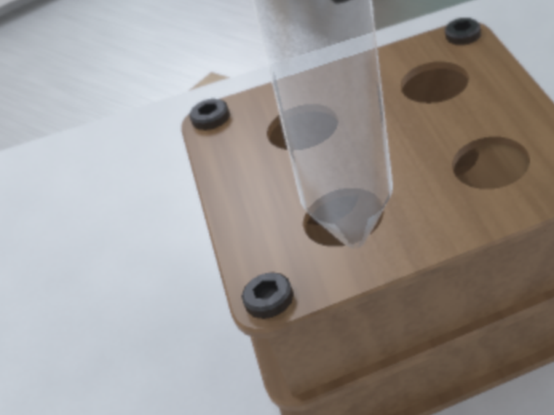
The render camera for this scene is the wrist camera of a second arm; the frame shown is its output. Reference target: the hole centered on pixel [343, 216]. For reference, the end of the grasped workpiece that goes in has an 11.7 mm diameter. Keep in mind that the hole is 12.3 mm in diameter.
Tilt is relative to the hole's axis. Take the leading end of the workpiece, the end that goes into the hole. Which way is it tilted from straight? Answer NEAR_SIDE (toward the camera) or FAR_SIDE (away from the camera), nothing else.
FAR_SIDE
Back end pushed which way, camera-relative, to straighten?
Away from the camera.
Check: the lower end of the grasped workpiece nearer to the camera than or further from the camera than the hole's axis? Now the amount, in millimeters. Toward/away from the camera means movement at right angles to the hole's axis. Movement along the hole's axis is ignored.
13 mm nearer
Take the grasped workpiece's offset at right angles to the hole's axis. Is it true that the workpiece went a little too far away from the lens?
No
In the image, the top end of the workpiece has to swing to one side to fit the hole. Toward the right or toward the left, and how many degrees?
Toward the left, 4°
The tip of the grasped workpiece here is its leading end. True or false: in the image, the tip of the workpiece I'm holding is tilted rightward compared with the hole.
False
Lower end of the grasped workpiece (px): (355, 239)
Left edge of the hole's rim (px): (303, 228)
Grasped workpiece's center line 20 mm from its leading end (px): (336, 134)
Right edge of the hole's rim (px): (382, 204)
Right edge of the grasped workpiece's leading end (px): (365, 237)
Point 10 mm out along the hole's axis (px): (329, 167)
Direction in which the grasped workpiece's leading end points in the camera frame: [0.01, 0.69, 0.73]
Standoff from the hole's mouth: 7 mm
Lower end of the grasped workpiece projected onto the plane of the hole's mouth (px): (365, 276)
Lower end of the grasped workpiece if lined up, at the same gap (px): (333, 180)
